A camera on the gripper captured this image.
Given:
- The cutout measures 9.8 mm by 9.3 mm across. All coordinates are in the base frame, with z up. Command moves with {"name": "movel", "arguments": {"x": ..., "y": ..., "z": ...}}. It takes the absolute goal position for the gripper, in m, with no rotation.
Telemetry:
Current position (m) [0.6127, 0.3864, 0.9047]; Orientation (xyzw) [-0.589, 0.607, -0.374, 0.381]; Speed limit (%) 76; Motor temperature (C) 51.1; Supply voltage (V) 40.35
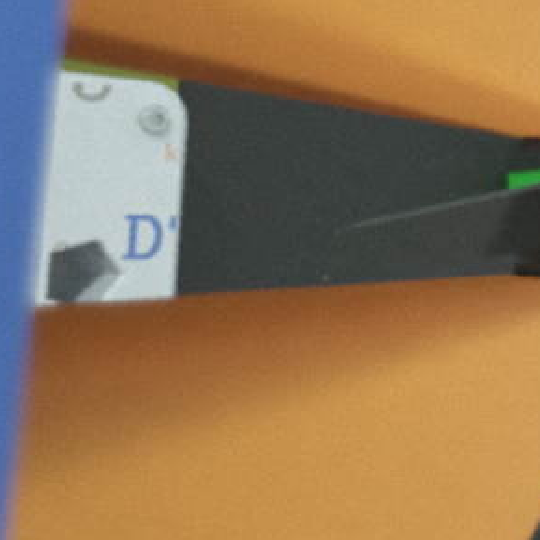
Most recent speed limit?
76%
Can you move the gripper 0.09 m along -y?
{"name": "movel", "arguments": {"x": 0.6127, "y": 0.2964, "z": 0.9047}}
